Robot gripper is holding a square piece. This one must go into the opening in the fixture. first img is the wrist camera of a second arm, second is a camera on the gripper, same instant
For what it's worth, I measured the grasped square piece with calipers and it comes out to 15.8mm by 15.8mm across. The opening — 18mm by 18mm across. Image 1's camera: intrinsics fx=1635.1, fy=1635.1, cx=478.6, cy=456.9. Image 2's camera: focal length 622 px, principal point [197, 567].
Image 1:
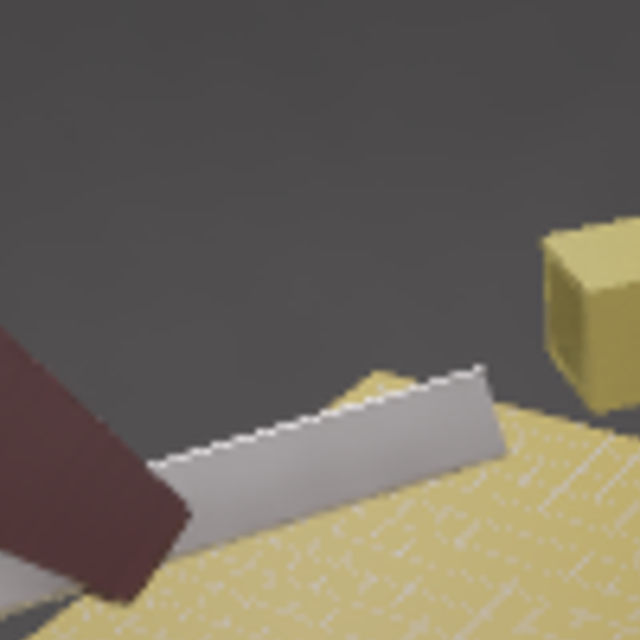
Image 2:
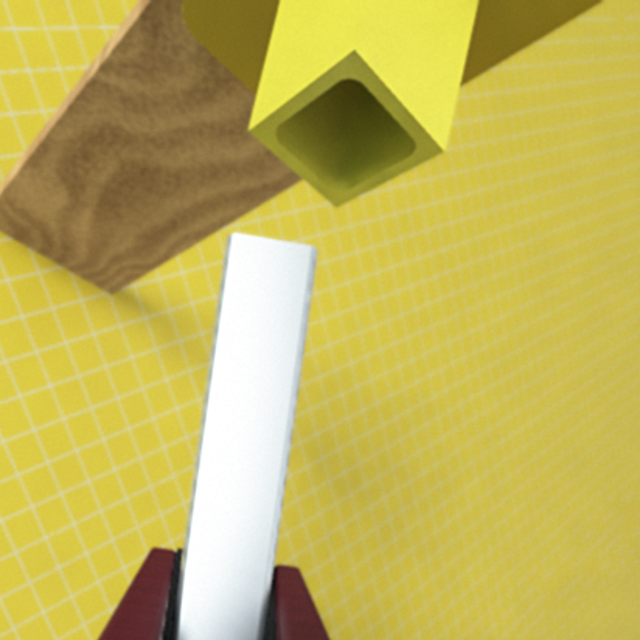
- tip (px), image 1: [481, 416]
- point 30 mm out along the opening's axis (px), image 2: [304, 311]
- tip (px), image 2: [267, 262]
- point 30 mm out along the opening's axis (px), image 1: [397, 361]
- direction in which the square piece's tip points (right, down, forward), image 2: [0.14, -0.99, 0.00]
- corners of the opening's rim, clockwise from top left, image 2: [268, 133], [352, 71], [422, 149], [337, 195]
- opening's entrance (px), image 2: [344, 141]
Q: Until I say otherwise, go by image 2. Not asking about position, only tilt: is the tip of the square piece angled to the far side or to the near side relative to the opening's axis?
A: near side
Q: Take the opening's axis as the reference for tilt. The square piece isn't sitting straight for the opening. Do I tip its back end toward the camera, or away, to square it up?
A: Toward
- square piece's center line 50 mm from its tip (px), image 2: [229, 535]
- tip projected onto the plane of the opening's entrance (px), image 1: [572, 396]
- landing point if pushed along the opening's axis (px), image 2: [287, 179]
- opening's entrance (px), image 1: [567, 324]
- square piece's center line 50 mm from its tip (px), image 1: [202, 501]
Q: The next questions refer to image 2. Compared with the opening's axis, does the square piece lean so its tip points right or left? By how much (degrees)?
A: left, 5°
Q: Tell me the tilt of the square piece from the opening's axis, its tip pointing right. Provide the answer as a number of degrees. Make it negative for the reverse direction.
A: -5
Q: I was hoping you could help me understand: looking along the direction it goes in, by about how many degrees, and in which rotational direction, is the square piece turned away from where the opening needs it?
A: 34° counterclockwise
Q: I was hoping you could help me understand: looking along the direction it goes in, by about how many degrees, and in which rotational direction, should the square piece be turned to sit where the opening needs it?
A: 34° clockwise
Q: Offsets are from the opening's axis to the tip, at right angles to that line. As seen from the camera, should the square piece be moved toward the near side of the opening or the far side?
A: near
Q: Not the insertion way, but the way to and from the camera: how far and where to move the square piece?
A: 11.3 mm closer to the camera
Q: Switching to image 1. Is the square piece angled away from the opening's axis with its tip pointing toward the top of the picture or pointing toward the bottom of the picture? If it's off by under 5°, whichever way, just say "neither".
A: neither
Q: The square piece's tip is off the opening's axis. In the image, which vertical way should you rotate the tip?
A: Down
